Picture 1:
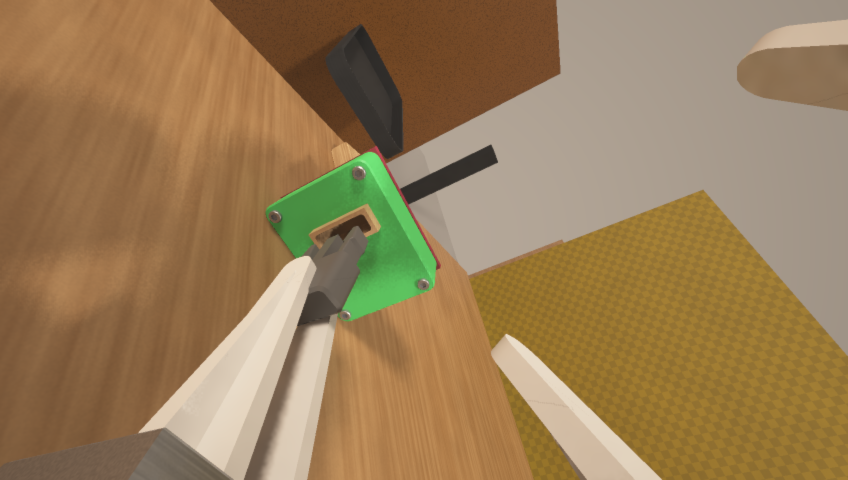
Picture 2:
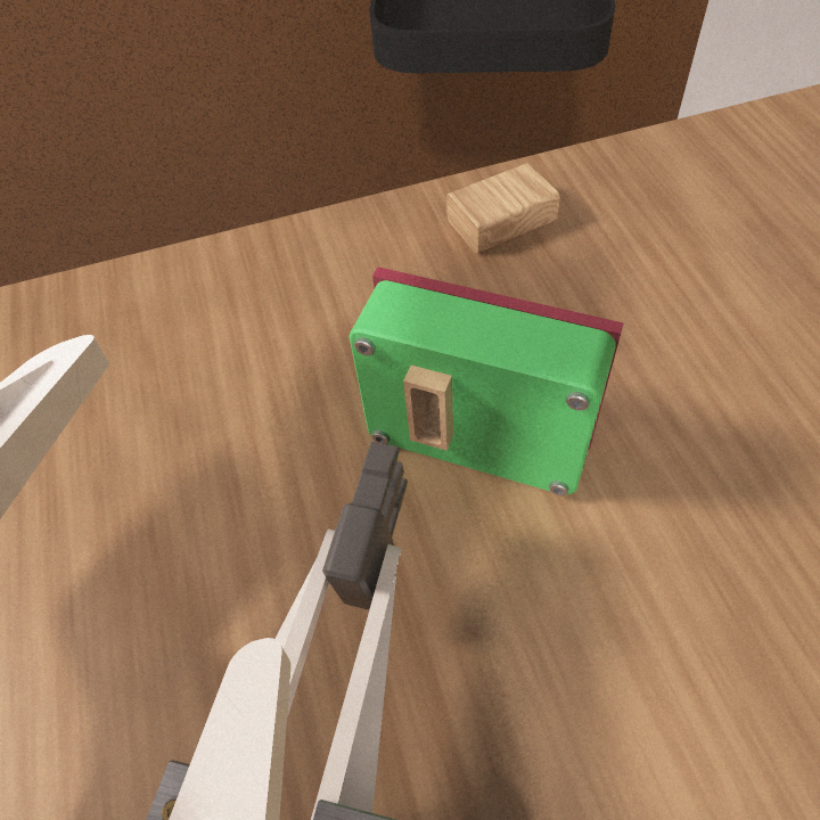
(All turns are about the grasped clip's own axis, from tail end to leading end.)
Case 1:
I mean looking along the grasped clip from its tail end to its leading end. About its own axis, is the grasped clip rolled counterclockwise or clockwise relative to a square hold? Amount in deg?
10 deg counterclockwise
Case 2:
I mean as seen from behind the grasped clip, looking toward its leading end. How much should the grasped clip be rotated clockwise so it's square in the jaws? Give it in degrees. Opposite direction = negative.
10
